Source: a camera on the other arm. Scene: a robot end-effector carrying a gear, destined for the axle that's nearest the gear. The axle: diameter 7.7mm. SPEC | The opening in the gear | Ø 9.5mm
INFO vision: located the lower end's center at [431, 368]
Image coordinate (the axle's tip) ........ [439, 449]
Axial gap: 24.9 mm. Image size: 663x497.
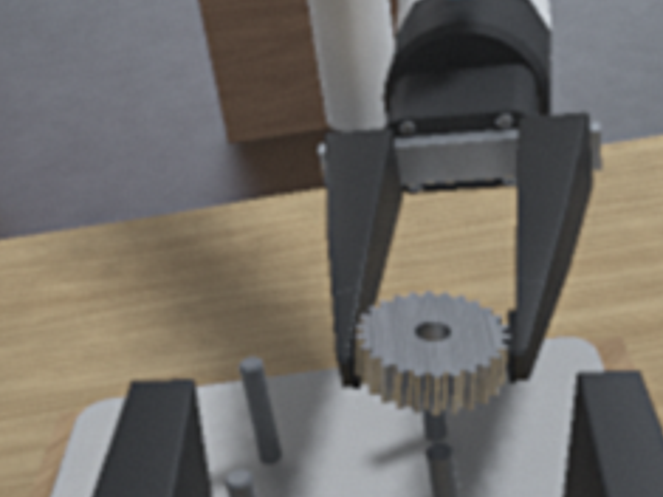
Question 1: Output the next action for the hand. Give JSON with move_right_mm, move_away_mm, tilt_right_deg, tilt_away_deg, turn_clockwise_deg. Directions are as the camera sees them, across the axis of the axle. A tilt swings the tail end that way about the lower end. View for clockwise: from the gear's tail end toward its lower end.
{"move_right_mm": -0.8, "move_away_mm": -2.4, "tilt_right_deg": -8, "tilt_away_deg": 1, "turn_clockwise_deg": 0}
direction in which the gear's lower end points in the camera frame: [-0.02, 0.88, 0.47]
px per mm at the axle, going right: 3.7
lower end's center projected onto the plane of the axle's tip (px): [441, 443]
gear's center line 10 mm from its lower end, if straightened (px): [427, 336]
